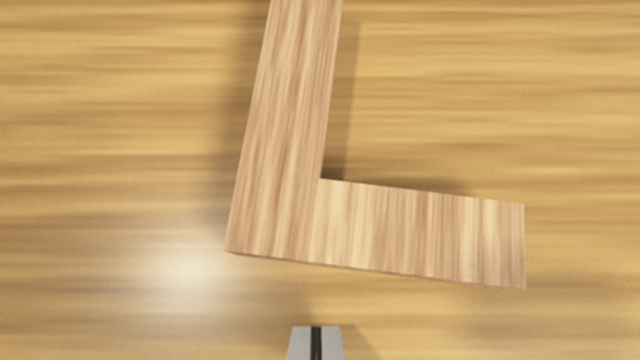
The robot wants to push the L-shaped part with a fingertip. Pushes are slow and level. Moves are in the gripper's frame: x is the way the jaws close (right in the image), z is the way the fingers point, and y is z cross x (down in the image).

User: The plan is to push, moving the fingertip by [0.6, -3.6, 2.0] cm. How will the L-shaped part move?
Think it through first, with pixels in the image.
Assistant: The push goes from [316, 350] to [331, 228].
In the image, it goes mostly up.
The center of mass is at [336, 164].
The push's line passes through the center of mass.
Pushing up, through the center of mass, slides it with almost no turn.
Answer: It slides along with almost no turn.

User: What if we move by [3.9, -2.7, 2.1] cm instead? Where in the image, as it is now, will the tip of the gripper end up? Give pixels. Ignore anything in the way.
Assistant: [420, 250]

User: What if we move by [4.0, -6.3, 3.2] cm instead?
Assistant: [422, 149]

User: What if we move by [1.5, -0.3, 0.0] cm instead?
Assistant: [360, 342]
